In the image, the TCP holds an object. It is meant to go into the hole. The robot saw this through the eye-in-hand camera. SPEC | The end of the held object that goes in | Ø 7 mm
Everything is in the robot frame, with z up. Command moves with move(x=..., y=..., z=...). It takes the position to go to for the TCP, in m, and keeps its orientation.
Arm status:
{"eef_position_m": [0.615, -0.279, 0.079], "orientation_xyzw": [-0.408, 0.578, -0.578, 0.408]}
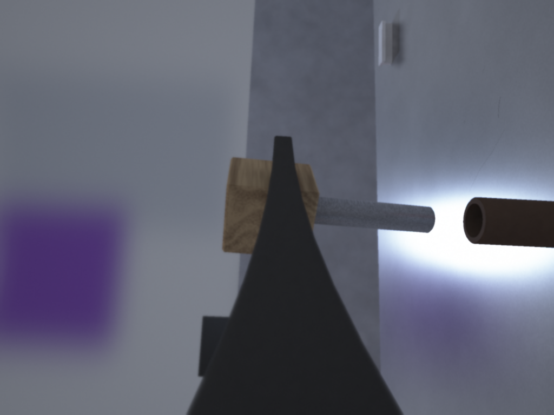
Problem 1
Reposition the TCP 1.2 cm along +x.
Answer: move(x=0.627, y=-0.279, z=0.079)
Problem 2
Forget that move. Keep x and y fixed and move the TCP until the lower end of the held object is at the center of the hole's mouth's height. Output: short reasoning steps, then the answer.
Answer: Now at [0.615, -0.279, 0.079]
Move by [0.000, 0.000, -0.011]
x: 0.615 + 0.000 = 0.615
y: -0.279 + 0.000 = -0.279
z: 0.079 - 0.011 = 0.068
Final answer: move(x=0.615, y=-0.279, z=0.068)
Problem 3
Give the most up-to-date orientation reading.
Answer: [-0.408, 0.578, -0.578, 0.408]
